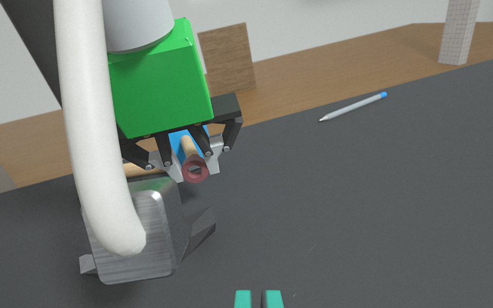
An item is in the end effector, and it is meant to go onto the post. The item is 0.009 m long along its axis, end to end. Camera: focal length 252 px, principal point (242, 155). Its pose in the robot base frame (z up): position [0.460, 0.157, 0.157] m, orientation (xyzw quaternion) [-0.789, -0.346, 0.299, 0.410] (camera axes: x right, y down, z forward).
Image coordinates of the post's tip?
(194, 159)
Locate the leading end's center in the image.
(195, 166)
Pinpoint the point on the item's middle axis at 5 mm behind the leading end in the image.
(194, 169)
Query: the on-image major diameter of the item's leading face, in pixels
26 px
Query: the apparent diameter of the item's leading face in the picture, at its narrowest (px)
22 px
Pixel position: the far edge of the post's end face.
(196, 164)
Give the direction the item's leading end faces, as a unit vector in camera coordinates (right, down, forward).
[-0.15, -0.46, 0.88]
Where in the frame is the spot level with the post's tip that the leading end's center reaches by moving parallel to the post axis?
(192, 160)
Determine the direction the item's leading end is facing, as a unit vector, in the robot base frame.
[-0.89, 0.46, 0.00]
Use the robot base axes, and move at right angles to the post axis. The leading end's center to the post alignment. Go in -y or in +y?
+y
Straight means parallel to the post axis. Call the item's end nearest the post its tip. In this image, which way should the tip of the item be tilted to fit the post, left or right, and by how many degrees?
Left, 12 degrees
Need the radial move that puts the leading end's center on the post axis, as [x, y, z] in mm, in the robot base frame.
[0.5, 1.8, 0.2]
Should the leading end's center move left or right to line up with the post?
Right
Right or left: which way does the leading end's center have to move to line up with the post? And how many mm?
Right, 1.9 mm
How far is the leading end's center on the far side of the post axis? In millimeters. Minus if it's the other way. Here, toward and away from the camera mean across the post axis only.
0.1
